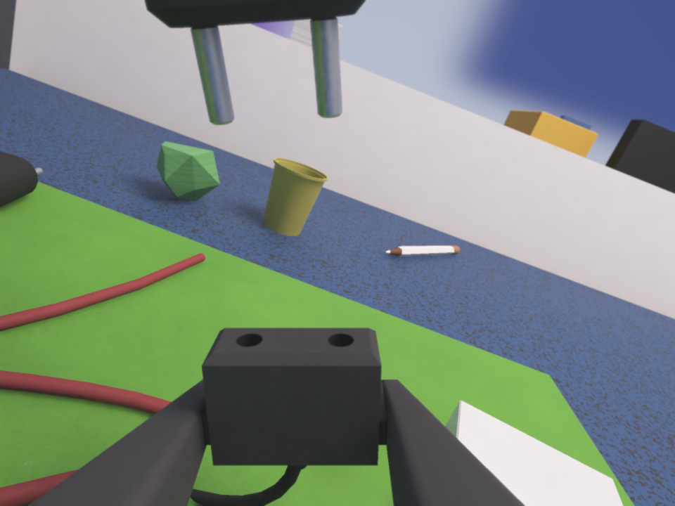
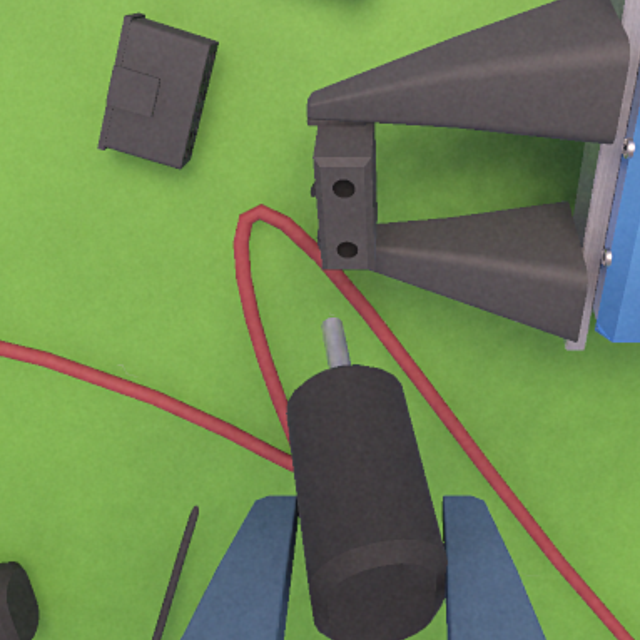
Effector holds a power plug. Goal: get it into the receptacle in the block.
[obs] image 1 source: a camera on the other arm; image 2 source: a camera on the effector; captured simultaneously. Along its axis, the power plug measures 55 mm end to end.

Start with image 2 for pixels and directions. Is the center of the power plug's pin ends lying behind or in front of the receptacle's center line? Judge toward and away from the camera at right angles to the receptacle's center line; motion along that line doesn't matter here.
behind

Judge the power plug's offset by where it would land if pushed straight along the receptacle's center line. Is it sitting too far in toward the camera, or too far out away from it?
Too far out away from it

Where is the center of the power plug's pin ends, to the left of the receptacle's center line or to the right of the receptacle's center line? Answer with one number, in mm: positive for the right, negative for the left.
0.2

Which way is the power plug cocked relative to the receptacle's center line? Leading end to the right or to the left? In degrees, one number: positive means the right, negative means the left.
-12

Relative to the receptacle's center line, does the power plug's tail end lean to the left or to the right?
right

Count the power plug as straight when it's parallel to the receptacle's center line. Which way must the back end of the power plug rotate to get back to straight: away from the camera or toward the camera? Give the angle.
Toward the camera, 2°

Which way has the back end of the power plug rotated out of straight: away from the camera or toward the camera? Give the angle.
Away from the camera, 2°

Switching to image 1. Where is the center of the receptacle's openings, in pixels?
(295, 340)

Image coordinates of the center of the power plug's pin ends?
(276, 119)

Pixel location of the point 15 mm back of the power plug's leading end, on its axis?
(263, 22)

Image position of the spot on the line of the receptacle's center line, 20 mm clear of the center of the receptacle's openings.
(291, 248)

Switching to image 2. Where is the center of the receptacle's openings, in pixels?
(345, 220)

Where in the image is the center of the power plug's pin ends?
(333, 354)

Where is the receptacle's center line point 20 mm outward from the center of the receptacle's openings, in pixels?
(340, 272)

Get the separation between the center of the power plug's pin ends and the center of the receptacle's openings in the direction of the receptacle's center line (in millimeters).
43.9 mm

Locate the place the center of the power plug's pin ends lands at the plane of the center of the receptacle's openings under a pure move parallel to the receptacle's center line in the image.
(345, 226)

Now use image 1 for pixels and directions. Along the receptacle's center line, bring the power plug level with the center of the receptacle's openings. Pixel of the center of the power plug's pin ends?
(285, 339)
